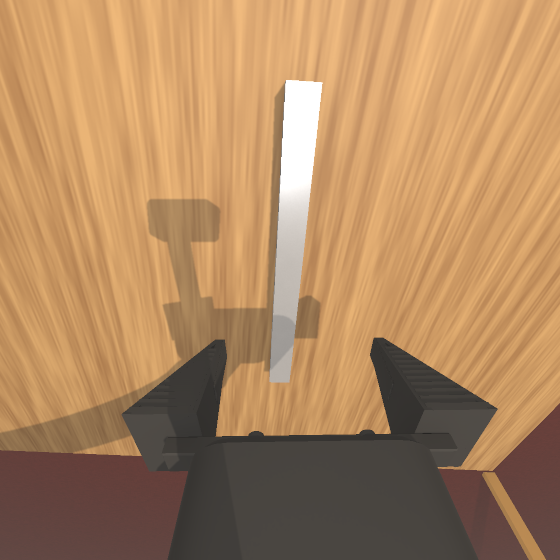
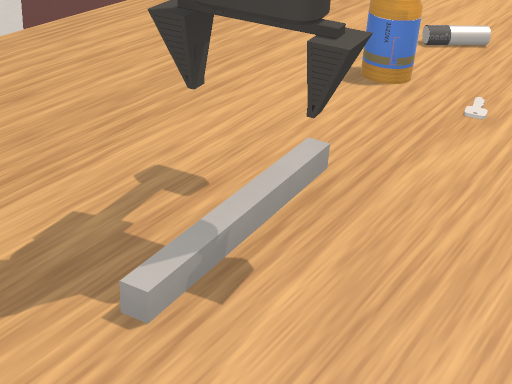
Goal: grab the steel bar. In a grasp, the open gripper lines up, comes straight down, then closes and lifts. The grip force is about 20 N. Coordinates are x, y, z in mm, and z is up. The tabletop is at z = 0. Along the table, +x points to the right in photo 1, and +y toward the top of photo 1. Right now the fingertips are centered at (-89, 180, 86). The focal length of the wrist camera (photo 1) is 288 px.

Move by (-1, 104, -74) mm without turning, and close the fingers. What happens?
It swings in the fingers, since they grip too far from its center of mass.

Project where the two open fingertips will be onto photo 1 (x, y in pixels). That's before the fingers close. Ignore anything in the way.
(224, 93) and (361, 93)

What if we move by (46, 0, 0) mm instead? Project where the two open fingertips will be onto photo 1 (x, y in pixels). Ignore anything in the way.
(322, 347) and (466, 345)

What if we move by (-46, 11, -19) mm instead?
(139, 306) and (275, 304)

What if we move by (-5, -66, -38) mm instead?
(235, 376) and (333, 375)

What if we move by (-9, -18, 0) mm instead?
(212, 373) and (348, 372)

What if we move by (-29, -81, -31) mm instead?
(202, 398) and (299, 397)

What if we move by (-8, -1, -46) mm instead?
(224, 294) and (337, 293)

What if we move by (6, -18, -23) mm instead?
(244, 342) and (364, 340)

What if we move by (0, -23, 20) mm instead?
(224, 416) and (375, 414)
